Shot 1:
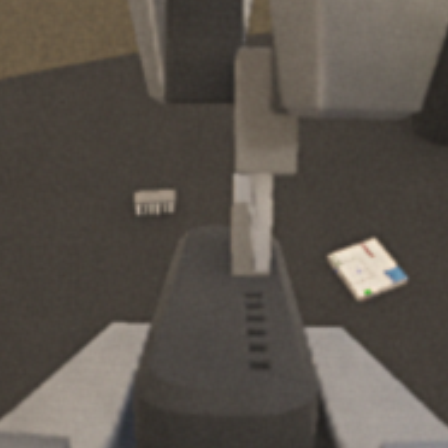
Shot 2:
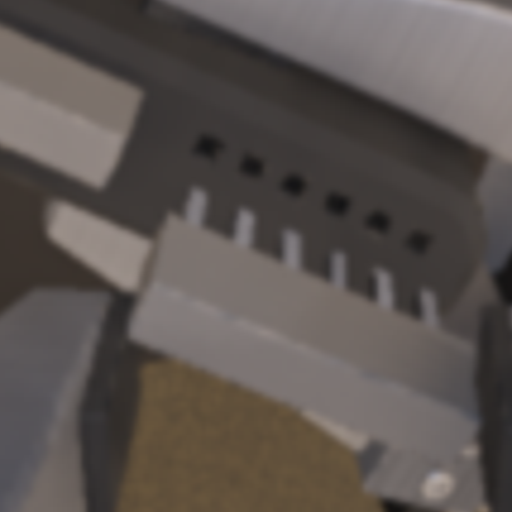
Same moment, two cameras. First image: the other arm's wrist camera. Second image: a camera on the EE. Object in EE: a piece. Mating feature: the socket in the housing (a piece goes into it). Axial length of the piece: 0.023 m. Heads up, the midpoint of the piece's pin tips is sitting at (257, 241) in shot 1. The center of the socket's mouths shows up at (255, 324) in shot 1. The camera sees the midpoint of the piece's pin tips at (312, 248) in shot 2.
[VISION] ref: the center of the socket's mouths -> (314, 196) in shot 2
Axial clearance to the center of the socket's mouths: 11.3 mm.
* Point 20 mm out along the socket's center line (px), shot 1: (260, 173)
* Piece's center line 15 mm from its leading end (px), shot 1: (260, 123)
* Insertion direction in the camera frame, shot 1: [-0.02, 0.97, 0.23]
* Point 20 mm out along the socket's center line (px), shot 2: (312, 292)
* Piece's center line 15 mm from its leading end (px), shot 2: (309, 329)
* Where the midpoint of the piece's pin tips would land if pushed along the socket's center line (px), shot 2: (313, 197)
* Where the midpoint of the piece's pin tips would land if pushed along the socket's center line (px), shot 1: (254, 324)

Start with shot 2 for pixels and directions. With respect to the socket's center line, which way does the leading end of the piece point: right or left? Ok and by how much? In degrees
0°

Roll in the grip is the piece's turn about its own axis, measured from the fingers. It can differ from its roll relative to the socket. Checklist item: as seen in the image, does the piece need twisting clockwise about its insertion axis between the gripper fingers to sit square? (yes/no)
No

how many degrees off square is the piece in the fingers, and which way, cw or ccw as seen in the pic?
25° cw
